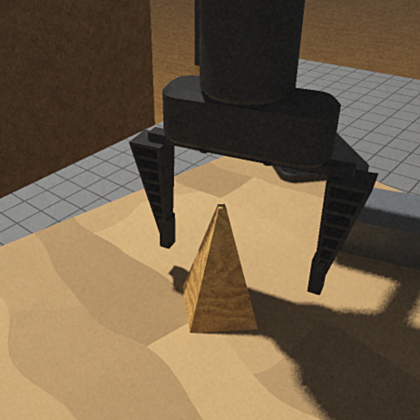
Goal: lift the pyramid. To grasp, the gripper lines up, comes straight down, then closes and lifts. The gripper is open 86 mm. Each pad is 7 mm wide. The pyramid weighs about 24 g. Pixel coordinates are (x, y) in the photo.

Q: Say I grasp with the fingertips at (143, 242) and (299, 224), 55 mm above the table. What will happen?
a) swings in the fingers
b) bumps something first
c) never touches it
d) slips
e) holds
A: e
